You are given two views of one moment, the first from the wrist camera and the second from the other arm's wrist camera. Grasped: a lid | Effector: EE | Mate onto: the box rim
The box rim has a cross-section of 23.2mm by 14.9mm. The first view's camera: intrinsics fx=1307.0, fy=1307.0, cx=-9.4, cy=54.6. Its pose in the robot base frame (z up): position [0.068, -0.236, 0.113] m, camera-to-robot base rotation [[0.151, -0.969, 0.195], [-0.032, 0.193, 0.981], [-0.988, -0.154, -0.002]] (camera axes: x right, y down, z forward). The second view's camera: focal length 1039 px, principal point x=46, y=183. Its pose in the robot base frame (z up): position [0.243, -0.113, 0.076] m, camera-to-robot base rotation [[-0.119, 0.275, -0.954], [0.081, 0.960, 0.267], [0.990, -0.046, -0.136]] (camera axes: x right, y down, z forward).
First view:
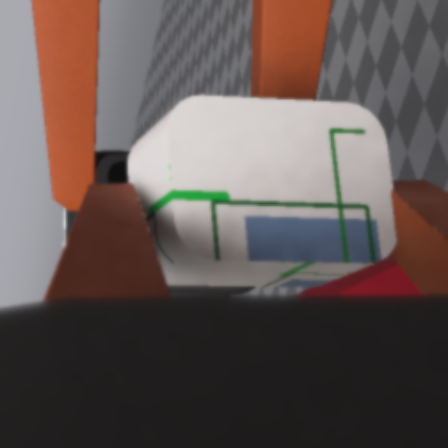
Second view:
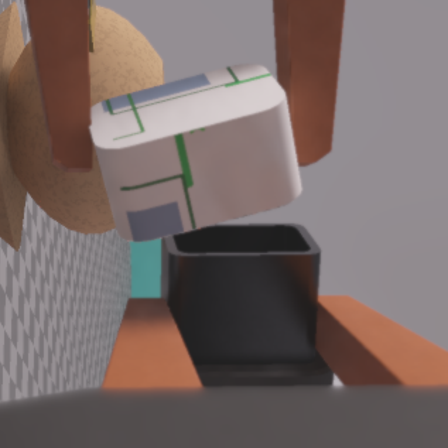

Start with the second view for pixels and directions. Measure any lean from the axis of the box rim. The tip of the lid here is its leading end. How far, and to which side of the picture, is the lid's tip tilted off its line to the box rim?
12° to the right

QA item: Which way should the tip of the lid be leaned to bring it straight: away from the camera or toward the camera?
The tip should be leaned 12° toward the camera.

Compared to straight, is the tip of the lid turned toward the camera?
No

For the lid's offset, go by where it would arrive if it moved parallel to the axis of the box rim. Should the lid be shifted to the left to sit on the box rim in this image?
No

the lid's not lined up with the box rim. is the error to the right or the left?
to the left

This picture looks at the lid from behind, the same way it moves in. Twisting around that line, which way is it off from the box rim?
Counterclockwise.

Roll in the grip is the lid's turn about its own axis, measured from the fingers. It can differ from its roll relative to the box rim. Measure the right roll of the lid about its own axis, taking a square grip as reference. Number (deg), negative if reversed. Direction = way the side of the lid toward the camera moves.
1
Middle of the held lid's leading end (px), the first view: x=233, y=210
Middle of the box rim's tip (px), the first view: x=182, y=211
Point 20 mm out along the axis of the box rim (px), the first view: x=200, y=197
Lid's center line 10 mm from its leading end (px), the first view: x=264, y=190
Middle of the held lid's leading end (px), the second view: x=202, y=196
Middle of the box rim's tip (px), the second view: x=238, y=238
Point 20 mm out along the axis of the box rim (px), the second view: x=243, y=114
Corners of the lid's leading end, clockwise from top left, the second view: x=106, y=191, x=274, y=147, x=309, y=200, x=121, y=249
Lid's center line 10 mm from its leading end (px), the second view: x=189, y=138
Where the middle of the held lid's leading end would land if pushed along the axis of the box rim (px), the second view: x=200, y=238
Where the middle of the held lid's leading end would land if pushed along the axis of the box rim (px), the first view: x=225, y=214

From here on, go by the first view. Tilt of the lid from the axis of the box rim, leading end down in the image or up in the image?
Down

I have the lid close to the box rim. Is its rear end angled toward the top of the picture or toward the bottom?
Top
